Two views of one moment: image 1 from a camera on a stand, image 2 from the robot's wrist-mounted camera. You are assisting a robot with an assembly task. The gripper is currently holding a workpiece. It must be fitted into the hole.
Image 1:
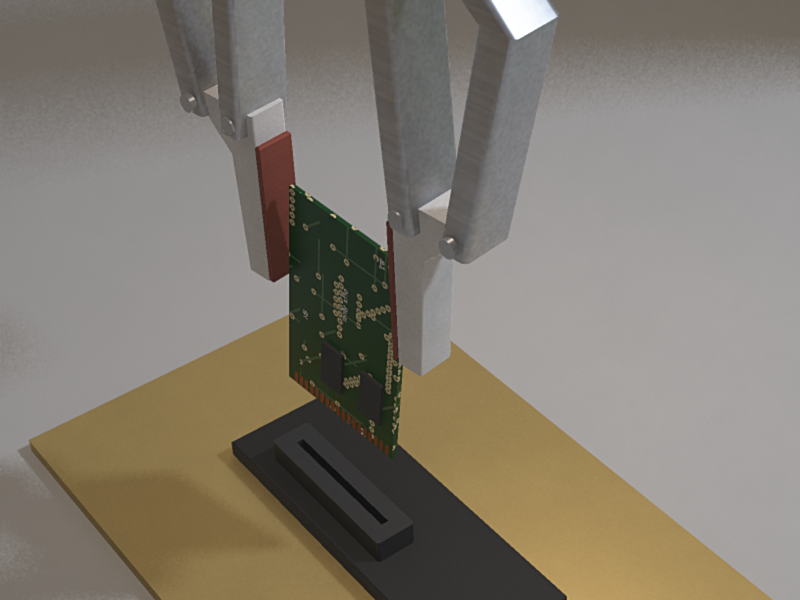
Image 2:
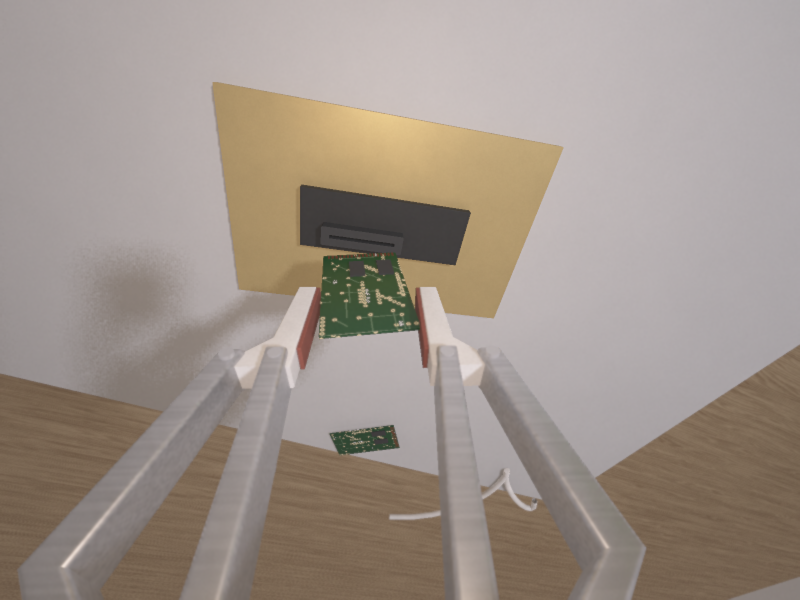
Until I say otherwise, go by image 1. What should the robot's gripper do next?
Tilt the workpiece's rear end 4.4° to the left and 5.9° away from the viewer, pivoting on its tip. Twist it 8.0° clockwise, as seen from its rear end. Shift the workpiece 1.5 mm to the left and 0.9 mm toward the viewer. Then push it straight in.
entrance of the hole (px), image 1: (341,480)
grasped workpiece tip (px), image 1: (341,415)
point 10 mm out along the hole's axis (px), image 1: (338,453)
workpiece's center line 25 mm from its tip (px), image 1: (343,348)
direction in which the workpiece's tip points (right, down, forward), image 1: [-0.05, 0.72, 0.70]
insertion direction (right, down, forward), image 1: [0.04, 0.78, 0.62]
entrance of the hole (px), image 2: (362,241)
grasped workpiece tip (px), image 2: (359,255)
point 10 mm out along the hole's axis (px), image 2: (361,248)
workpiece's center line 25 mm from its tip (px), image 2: (363,278)
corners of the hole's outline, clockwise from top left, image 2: (329,234), (394,243), (394,247), (328,238)
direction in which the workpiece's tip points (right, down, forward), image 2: [-0.16, -0.56, 0.81]
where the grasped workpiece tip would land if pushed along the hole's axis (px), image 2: (362,238)
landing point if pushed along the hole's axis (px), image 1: (346,477)
